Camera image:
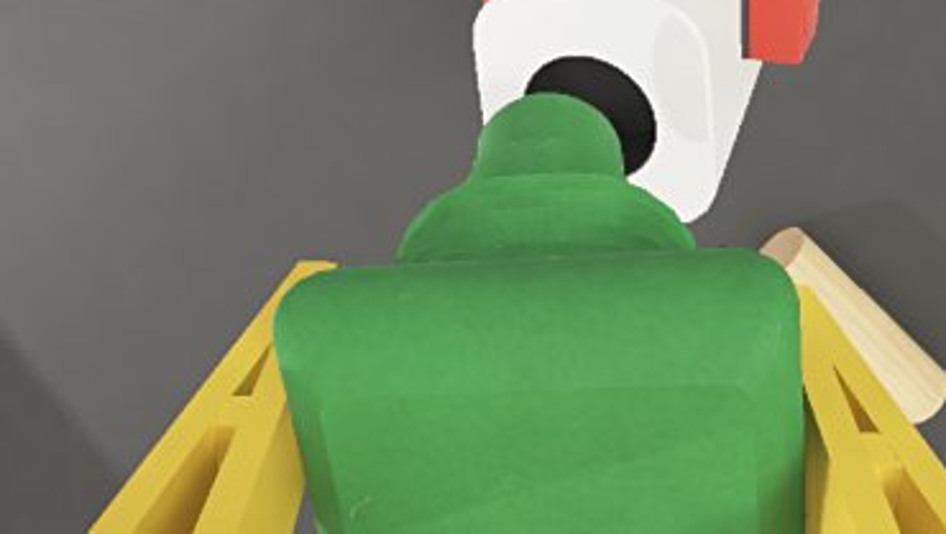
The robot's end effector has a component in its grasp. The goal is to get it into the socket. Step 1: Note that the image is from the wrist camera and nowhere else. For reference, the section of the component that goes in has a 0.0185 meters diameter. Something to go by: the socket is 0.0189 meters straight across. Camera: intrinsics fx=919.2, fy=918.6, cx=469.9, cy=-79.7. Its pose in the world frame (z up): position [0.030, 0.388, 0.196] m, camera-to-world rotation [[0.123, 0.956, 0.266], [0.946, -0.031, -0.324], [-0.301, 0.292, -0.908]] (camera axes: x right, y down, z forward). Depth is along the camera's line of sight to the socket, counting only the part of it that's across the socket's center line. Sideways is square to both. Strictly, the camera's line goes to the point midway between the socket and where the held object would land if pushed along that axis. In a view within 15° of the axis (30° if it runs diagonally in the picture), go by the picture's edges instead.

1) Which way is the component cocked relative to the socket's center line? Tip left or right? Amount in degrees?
17° left

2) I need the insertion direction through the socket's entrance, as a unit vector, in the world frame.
[0.00, 0.13, -0.99]

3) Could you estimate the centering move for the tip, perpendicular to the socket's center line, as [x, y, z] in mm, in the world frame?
[0.7, 1.6, 0.2]

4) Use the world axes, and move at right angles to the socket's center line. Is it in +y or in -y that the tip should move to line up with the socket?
+y

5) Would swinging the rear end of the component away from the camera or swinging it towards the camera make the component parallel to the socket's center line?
away

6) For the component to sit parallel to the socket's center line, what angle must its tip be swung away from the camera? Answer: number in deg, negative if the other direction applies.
-10

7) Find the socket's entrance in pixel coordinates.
[587, 119]

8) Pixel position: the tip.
[548, 154]

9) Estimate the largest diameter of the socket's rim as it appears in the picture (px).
140

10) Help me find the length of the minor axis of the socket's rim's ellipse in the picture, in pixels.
112

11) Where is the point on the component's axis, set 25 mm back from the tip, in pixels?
[546, 286]

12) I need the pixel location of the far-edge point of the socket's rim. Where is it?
[557, 164]

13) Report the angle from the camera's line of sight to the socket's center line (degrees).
35

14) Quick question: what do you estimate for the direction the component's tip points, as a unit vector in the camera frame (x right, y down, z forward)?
[0.09, -0.30, 0.95]

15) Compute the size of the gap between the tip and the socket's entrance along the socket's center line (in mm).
10.9

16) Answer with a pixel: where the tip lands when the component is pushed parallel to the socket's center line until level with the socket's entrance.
[576, 114]

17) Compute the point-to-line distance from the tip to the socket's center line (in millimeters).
1.7

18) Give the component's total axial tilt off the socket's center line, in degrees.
20
